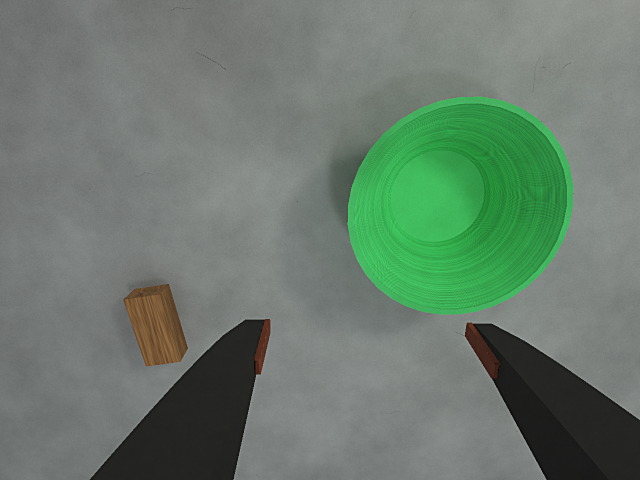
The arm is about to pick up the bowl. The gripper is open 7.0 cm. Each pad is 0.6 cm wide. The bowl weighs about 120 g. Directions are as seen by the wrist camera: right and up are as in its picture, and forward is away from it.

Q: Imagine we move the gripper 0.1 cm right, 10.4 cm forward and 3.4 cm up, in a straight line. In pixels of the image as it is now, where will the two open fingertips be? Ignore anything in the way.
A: [292, 235] and [406, 237]

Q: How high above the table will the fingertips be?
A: 4.4 cm

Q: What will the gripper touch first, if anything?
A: Nothing

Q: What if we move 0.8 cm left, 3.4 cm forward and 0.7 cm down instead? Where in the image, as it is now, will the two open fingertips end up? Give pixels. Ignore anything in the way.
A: [261, 325] and [419, 328]

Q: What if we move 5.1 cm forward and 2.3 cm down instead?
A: [283, 349] and [427, 352]
